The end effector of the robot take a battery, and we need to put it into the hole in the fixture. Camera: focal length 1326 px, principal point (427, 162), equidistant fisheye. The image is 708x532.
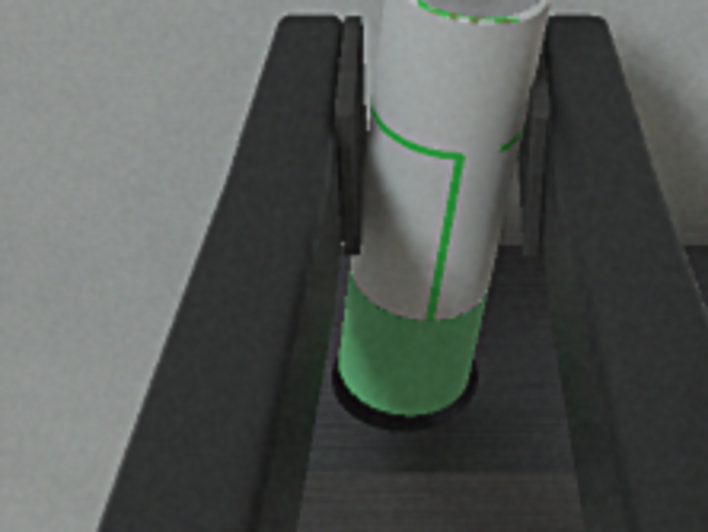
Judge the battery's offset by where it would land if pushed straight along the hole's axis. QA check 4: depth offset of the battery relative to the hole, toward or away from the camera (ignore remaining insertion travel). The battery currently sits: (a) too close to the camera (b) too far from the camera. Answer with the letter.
a

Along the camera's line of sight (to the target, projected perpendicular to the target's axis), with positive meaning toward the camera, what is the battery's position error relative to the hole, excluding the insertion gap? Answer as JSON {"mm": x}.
{"mm": 2.5}

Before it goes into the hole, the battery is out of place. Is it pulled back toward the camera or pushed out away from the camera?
Pulled back

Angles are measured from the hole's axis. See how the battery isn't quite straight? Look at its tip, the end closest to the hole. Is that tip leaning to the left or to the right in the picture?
Left

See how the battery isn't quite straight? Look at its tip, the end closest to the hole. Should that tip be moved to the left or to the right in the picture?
Right

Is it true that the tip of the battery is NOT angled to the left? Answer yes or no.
no
